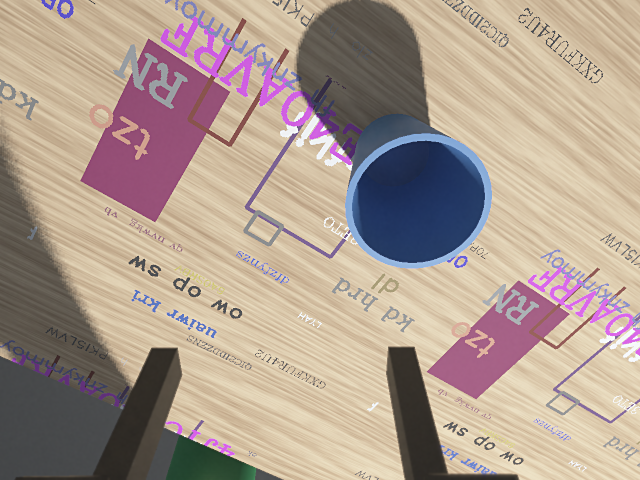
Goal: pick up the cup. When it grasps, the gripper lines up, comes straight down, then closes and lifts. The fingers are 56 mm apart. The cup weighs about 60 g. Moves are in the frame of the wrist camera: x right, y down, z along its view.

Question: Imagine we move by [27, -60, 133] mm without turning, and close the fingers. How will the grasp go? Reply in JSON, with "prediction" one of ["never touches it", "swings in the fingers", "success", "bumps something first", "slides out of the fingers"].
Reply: {"prediction": "success"}
